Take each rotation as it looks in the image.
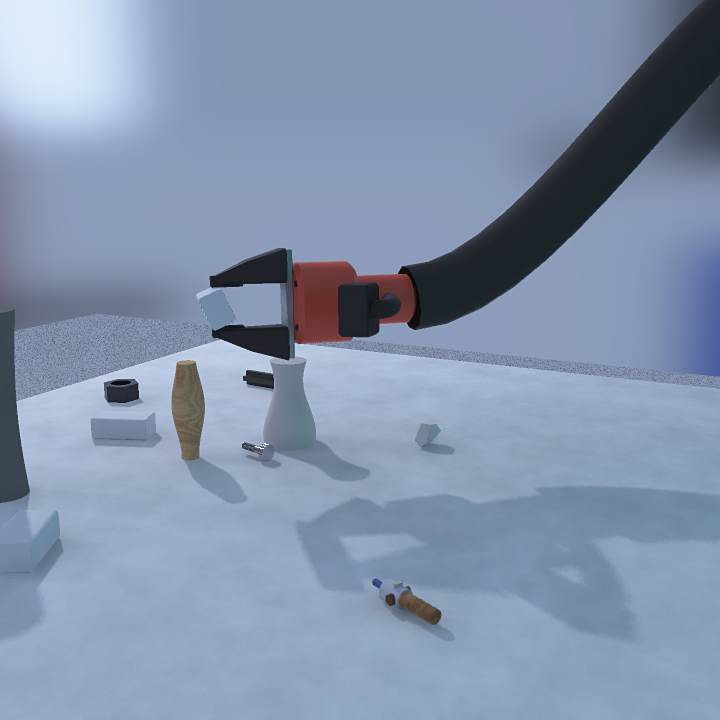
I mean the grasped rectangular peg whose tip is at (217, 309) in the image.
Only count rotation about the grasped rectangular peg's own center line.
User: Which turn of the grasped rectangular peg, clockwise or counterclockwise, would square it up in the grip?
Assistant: Clockwise
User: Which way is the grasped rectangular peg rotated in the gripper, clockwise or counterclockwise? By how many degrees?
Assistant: 24° counterclockwise
